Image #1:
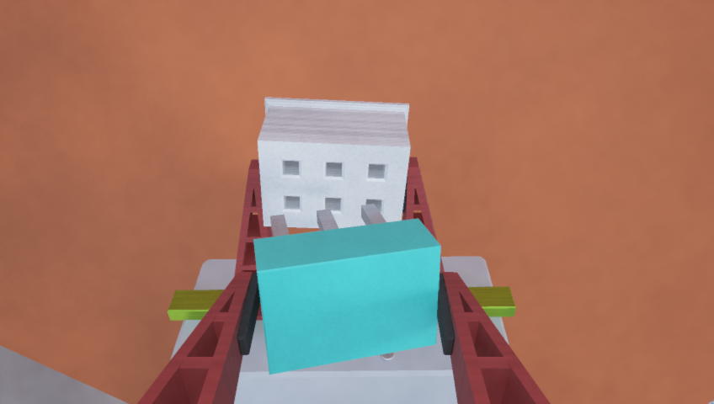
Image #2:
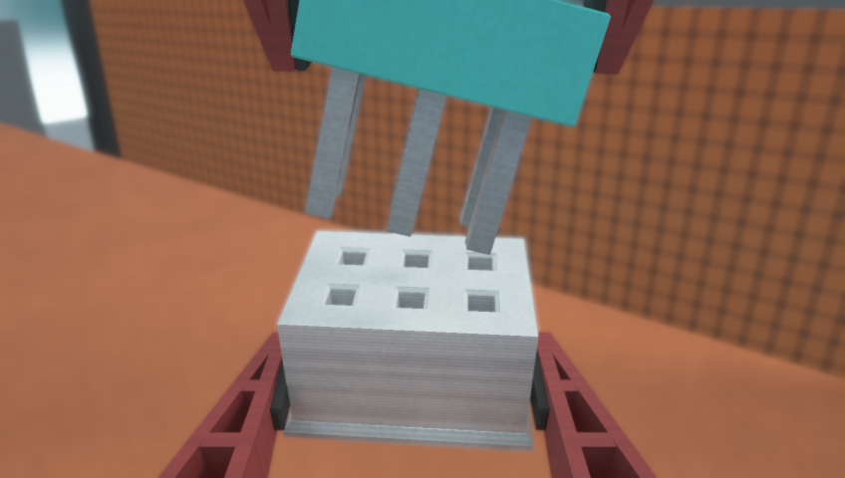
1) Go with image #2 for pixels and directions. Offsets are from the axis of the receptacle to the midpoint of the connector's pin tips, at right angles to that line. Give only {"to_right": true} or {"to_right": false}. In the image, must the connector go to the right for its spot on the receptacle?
{"to_right": true}
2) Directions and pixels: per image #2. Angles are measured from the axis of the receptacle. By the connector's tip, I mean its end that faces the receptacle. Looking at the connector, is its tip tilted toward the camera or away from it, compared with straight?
toward
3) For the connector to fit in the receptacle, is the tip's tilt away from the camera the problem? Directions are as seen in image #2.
No
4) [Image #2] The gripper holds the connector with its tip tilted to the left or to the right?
The tip is tilted to the left.
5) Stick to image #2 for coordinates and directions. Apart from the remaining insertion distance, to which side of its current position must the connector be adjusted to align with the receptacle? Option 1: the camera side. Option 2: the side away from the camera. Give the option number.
2
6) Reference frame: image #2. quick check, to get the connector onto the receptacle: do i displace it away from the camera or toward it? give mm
away from the camera, 5.2 mm
